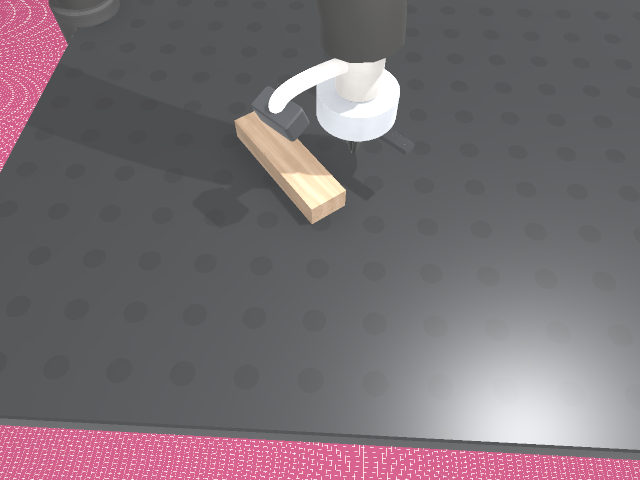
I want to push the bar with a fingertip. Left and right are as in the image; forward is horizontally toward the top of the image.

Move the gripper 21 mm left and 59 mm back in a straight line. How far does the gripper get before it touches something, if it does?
About 47 mm
